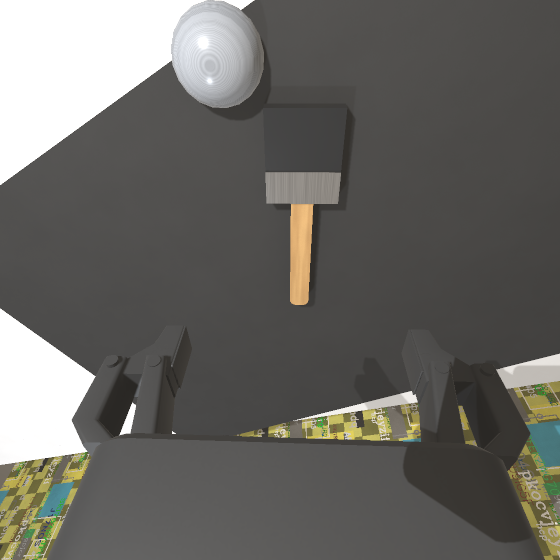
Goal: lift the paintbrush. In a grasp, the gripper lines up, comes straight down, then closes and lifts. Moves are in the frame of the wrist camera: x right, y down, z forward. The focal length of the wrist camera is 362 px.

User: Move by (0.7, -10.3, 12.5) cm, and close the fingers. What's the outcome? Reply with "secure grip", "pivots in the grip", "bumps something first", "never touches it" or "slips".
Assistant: never touches it

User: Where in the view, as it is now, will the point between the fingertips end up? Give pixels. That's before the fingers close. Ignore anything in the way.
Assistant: (297, 173)

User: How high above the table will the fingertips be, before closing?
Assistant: 1.6 cm

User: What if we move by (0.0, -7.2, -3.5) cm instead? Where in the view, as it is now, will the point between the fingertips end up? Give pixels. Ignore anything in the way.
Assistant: (300, 120)

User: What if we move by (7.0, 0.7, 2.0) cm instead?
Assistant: (447, 347)

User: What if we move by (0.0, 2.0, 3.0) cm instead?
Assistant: (292, 371)

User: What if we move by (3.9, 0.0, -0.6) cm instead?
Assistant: (398, 342)

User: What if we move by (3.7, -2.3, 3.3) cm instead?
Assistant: (367, 280)

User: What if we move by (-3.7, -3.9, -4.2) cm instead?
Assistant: (172, 225)

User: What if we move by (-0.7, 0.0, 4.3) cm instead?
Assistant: (278, 326)

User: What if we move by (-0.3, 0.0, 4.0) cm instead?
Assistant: (287, 326)
